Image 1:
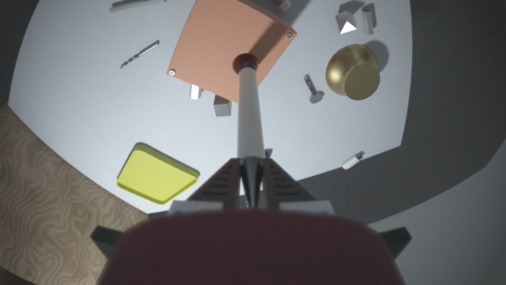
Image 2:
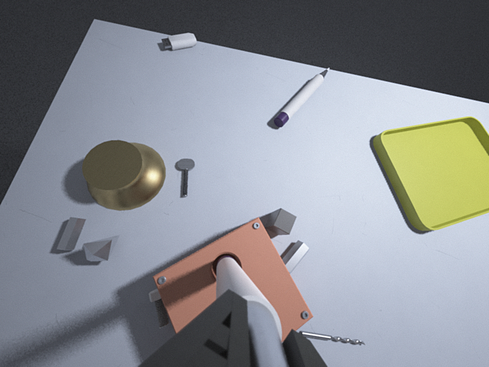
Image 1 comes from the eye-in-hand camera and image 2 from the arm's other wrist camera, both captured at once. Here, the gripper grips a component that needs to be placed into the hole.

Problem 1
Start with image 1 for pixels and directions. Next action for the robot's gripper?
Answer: It's lined up and straight, so guide it straight in.

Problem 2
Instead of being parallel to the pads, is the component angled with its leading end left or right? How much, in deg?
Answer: 2.2 degrees left

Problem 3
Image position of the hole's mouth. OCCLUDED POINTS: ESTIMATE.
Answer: (245, 64)

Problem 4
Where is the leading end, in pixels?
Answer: (247, 68)

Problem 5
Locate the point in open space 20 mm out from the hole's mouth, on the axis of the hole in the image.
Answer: (246, 75)

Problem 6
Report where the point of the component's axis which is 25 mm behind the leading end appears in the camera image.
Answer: (247, 81)

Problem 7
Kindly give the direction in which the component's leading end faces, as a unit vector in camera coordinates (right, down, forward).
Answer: [-0.04, -0.74, 0.67]

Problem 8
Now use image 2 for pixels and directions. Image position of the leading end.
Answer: (226, 265)

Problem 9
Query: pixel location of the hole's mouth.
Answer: (226, 268)

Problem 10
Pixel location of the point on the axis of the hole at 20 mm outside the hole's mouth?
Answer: (227, 273)

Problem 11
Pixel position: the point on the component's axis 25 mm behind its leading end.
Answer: (228, 271)

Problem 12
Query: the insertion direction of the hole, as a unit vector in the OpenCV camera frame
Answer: [-0.15, 0.29, 0.95]

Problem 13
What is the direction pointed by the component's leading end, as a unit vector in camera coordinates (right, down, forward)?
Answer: [-0.14, 0.29, 0.95]

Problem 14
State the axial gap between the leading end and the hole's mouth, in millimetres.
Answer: 2

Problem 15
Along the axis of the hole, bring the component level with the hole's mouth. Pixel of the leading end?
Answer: (226, 265)

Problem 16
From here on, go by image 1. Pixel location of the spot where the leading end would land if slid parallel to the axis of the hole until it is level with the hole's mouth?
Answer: (247, 66)
